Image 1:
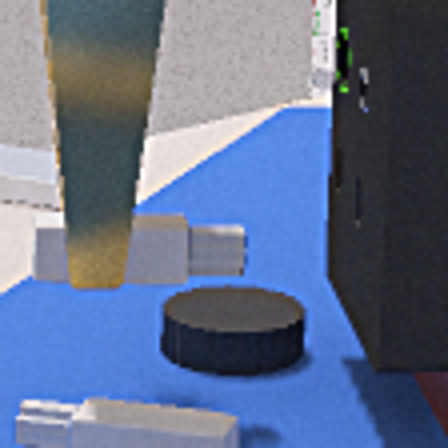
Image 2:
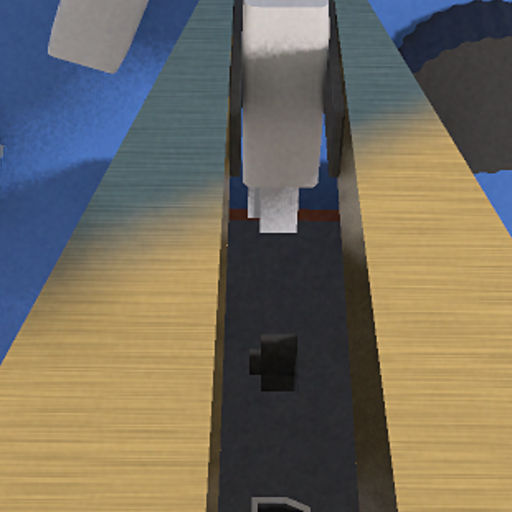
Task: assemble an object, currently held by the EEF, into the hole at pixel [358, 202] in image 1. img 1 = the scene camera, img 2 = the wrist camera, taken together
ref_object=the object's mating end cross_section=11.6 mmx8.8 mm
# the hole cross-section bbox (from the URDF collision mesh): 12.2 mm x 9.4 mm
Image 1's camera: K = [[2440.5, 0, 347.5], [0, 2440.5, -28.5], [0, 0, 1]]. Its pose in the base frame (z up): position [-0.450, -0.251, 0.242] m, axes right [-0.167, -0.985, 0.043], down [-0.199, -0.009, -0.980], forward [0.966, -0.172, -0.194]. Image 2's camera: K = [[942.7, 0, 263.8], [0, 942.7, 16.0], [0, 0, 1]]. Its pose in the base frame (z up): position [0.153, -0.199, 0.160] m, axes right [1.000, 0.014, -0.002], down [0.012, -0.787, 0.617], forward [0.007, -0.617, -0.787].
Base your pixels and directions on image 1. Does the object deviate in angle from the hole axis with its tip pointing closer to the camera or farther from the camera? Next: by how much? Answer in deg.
1° farther
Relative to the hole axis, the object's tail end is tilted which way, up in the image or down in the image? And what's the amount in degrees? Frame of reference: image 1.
2° up
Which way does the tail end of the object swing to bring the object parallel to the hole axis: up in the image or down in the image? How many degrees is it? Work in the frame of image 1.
2° down
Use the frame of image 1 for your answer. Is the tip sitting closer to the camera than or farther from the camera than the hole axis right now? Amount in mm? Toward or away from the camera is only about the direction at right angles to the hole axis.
3.0 mm farther
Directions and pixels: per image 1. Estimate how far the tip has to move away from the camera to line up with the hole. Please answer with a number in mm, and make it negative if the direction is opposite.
-3.0
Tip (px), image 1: (243,251)
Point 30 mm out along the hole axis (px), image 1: (245,203)
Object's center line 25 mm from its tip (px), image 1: (147,249)
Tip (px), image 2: (277,208)
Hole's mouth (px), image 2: (279,362)
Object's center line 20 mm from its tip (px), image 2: (280,134)
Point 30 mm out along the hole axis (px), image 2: (283,266)
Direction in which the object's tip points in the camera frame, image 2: [-0.01, 0.77, 0.64]
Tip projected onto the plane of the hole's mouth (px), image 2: (274,305)
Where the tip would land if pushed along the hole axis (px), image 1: (356,250)
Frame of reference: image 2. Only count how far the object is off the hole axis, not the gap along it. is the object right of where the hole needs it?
no
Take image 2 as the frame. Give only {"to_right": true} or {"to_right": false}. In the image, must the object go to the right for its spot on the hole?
{"to_right": true}
